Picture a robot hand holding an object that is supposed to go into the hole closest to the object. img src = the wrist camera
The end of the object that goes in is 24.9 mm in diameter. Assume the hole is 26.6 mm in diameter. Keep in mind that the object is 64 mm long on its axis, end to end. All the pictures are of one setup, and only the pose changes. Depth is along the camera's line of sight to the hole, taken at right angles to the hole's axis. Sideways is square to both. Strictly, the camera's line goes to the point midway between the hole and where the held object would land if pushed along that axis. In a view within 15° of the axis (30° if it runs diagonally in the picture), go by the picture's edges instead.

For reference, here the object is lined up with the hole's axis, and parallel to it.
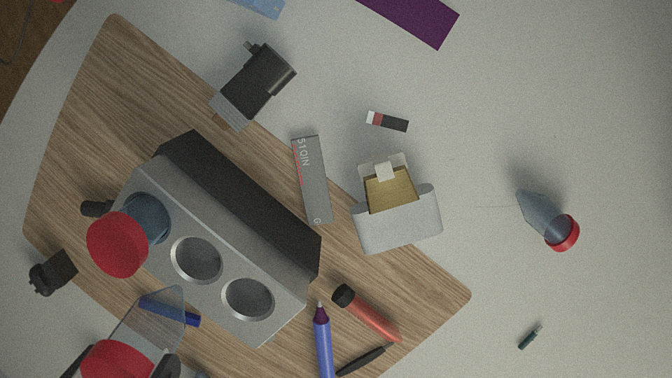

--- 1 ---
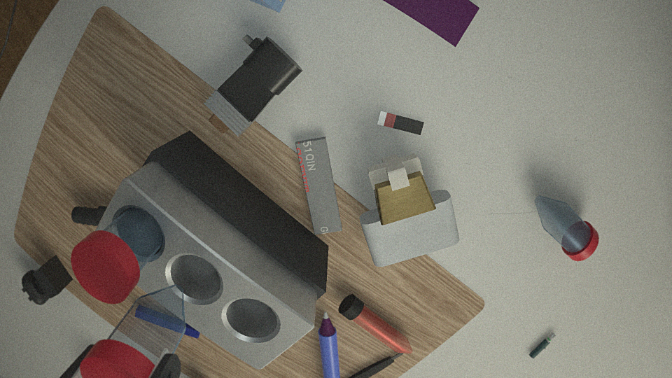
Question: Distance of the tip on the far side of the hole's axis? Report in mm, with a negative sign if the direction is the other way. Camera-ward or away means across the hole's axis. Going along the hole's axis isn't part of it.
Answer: 3.2
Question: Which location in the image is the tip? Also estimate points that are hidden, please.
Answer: (177,289)
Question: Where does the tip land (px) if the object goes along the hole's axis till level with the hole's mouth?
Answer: (183,279)

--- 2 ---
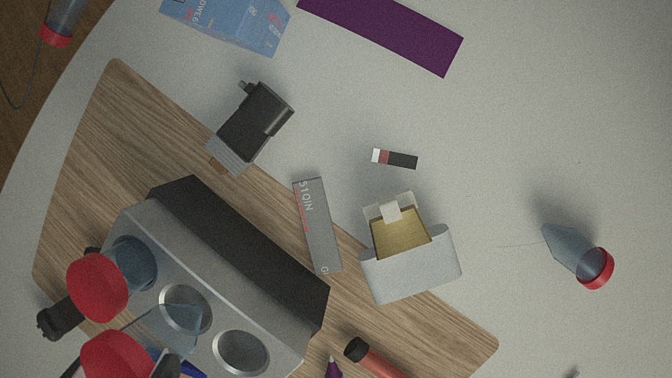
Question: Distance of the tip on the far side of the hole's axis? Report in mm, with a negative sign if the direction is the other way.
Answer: -9.6
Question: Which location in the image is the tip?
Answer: (197,310)
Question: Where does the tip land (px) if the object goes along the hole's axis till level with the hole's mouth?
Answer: (201,305)
